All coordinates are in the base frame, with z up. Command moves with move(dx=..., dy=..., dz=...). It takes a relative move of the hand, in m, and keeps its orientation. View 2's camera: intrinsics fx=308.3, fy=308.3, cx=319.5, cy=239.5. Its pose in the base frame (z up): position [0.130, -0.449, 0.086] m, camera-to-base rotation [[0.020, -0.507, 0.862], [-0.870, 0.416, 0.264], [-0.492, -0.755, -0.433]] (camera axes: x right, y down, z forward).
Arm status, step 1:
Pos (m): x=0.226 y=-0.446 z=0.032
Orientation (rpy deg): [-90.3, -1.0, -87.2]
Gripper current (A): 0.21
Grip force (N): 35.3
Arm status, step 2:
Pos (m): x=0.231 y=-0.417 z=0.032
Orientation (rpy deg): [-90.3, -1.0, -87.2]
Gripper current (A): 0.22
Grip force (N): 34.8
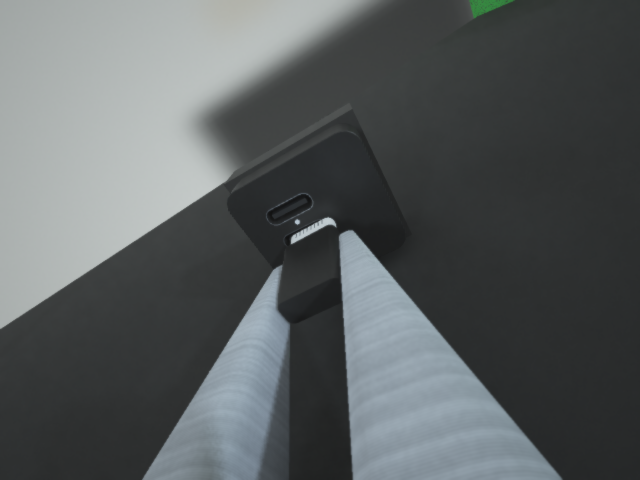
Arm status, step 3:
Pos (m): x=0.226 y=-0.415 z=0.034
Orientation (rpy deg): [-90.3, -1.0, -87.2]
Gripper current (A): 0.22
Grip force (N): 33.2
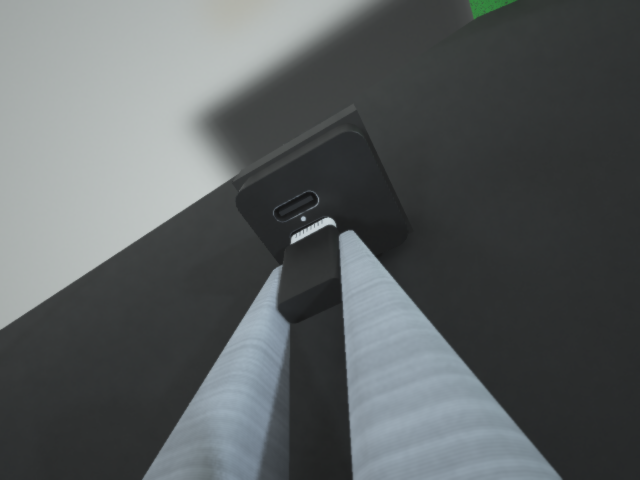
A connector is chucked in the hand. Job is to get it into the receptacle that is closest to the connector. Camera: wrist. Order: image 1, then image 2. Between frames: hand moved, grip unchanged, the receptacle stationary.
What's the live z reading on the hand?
0.034

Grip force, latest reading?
33.2 N
